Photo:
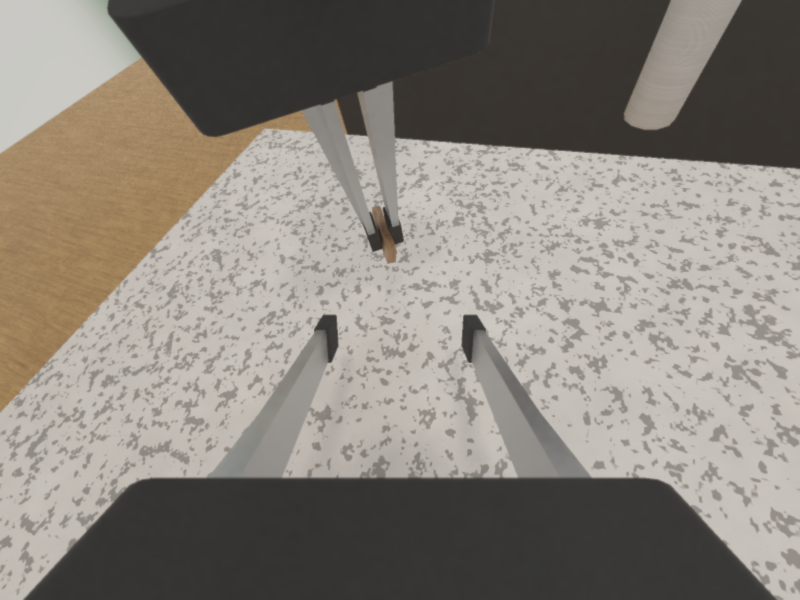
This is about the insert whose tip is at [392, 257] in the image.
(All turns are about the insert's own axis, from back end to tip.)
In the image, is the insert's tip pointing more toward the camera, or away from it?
Toward
